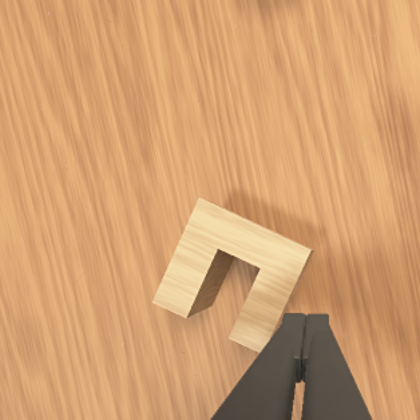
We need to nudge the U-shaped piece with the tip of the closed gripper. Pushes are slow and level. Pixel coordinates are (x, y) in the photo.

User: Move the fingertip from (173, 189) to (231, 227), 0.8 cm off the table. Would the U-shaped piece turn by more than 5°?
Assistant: Yes.
